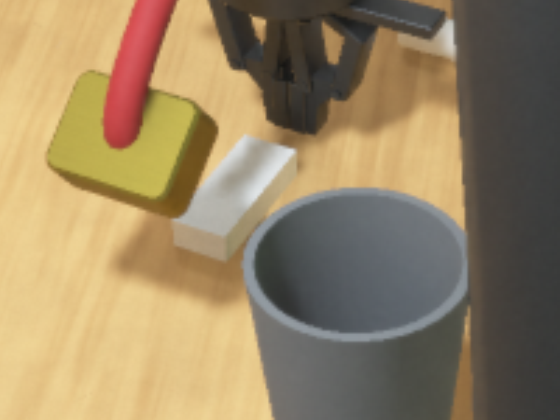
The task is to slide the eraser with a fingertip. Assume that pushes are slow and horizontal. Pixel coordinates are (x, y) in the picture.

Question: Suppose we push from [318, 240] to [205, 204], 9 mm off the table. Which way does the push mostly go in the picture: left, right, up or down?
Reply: left

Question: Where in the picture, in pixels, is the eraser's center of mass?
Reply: [235, 197]

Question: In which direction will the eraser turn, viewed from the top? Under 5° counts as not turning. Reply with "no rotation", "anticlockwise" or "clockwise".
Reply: clockwise
